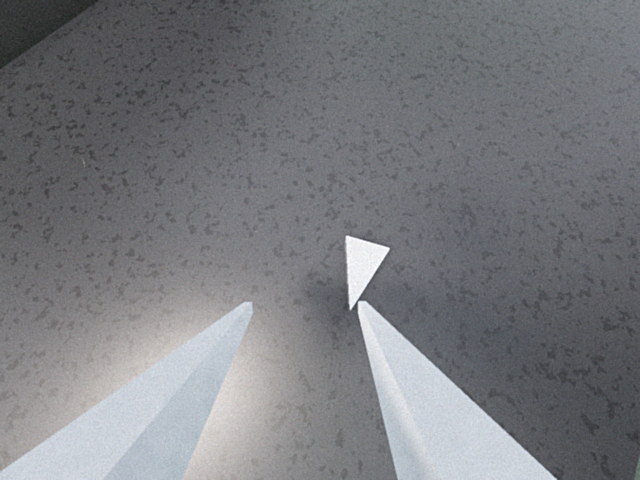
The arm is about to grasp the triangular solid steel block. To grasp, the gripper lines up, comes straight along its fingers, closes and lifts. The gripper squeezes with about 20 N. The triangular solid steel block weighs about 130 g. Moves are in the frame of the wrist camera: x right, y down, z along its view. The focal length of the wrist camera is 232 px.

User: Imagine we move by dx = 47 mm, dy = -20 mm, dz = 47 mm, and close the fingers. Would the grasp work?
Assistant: No

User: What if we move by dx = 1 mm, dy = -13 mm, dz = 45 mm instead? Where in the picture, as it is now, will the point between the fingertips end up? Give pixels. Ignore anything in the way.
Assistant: [310, 275]

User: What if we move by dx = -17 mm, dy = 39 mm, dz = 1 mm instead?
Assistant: [278, 368]
